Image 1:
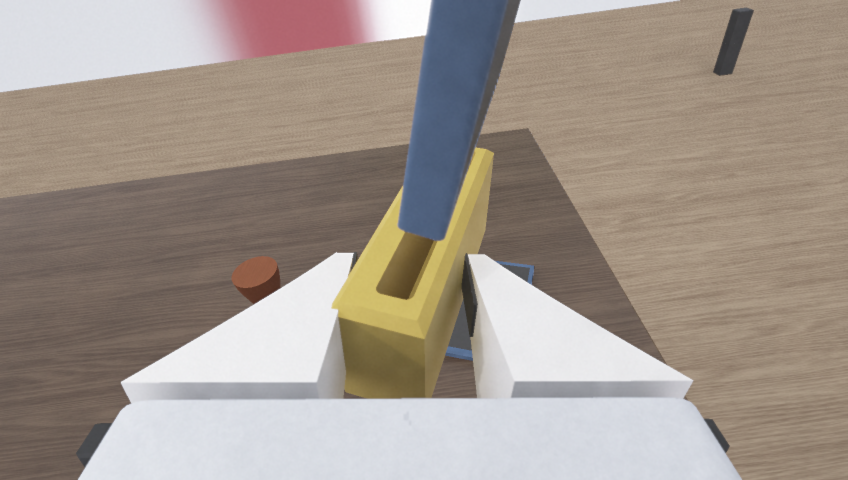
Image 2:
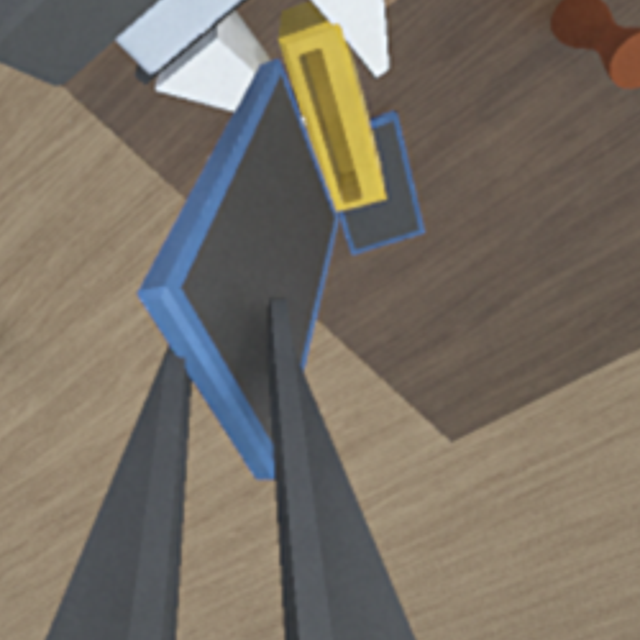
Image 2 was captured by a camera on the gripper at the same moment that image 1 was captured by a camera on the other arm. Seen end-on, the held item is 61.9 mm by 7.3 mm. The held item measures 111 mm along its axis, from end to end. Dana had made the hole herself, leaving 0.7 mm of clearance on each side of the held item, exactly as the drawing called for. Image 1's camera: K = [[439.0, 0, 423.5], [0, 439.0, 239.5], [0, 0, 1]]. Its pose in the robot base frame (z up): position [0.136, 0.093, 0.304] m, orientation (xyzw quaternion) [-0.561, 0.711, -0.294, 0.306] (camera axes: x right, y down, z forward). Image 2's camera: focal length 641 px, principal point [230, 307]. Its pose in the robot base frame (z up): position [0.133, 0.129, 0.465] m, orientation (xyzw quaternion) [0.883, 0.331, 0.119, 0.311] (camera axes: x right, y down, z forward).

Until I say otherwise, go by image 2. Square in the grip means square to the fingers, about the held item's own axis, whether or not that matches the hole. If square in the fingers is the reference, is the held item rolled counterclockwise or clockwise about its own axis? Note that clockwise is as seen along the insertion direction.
counterclockwise

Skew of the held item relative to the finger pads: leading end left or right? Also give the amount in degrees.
right, 14 deg

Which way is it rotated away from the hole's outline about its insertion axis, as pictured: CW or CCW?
CCW

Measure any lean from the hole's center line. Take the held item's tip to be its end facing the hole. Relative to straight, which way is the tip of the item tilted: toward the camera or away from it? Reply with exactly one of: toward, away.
toward

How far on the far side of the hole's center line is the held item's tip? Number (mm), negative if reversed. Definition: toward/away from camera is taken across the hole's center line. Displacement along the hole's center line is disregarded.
-8.8

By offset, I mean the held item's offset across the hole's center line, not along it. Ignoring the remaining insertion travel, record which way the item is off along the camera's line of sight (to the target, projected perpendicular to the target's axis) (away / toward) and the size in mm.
Toward, 8.8 mm
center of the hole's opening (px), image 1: [434, 208]
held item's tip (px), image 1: [459, 137]
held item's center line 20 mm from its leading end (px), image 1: [484, 33]
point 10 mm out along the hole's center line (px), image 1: [435, 176]
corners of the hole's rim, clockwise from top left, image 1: [449, 146], [476, 150], [411, 301], [373, 292]
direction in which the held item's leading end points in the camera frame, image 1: [-0.15, 0.69, 0.70]
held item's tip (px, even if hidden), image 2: [302, 146]
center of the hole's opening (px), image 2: [332, 132]
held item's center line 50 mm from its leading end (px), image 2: [272, 234]
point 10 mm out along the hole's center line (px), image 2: [333, 144]
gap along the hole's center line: 27.8 mm
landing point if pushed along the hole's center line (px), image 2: [303, 111]
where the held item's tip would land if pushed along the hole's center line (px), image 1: [454, 242]

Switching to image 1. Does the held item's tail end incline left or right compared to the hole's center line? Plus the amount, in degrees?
right, 9 deg

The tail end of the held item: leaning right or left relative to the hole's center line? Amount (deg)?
right, 9 deg

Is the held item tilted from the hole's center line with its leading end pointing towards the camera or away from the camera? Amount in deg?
away, 3 deg

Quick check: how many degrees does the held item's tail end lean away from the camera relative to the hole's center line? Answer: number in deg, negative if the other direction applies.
-3
